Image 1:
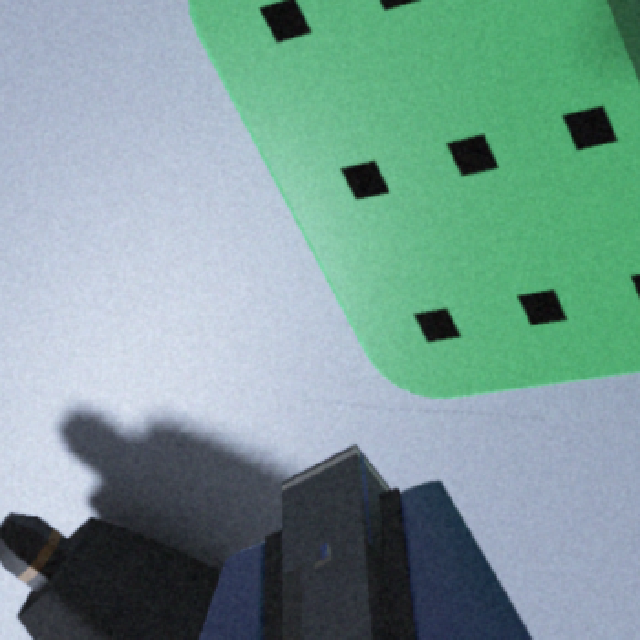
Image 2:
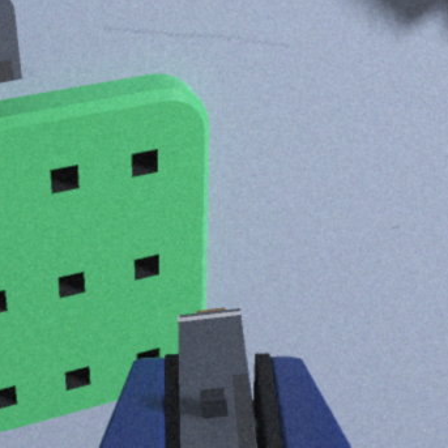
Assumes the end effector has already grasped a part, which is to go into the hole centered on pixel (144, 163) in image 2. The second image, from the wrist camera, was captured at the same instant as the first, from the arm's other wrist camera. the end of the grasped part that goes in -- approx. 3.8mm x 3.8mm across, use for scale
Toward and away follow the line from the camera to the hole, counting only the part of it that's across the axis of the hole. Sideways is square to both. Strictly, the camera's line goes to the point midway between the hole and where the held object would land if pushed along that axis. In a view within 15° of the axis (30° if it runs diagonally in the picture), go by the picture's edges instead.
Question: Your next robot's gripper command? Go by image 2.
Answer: Swing the part's rear end 17° right and 10° away from the camera, pivoting on its tip. Roll it 7° clockwise, as seen from its rear end. Shift the part 3.3 mm right and 5.7 mm toward the camera. Then push it straight in.
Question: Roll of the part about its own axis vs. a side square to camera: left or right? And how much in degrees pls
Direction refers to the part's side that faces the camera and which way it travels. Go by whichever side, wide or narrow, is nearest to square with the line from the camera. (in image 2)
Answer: Left, 4°
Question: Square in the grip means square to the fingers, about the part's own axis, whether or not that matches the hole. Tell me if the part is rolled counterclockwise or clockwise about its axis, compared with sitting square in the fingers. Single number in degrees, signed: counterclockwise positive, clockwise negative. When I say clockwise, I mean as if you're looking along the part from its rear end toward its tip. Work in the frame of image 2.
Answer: 7
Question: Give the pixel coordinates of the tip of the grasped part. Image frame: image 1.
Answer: (347, 466)
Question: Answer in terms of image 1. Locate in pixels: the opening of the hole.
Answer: (437, 325)
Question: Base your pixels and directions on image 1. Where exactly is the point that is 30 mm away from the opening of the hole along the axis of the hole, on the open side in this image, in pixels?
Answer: (367, 524)
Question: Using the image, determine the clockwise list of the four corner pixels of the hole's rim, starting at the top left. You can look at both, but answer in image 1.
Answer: (412, 313), (447, 307), (461, 337), (427, 342)
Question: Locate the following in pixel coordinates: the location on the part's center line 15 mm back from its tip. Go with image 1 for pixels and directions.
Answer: (356, 586)
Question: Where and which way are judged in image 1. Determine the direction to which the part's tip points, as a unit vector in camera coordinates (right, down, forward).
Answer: [0.00, -0.43, 0.90]
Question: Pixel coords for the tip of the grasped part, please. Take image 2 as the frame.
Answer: (212, 319)
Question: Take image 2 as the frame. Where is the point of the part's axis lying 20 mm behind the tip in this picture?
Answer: (220, 437)
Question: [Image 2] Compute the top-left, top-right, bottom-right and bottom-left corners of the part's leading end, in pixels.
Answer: (196, 310), (225, 306), (228, 329), (199, 332)
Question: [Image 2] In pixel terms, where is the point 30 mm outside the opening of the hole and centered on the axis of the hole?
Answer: (220, 283)
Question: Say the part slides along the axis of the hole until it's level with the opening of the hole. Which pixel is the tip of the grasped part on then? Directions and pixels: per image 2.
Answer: (141, 199)
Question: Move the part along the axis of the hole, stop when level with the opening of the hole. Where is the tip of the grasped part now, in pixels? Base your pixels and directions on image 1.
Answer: (419, 278)
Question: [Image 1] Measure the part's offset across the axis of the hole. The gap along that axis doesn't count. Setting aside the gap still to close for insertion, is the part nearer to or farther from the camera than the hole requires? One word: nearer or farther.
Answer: nearer
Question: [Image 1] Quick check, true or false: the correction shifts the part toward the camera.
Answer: False
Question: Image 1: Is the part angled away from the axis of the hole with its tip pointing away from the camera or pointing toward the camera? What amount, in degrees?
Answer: Away, 11°
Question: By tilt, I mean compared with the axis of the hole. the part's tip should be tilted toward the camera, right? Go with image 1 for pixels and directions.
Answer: yes
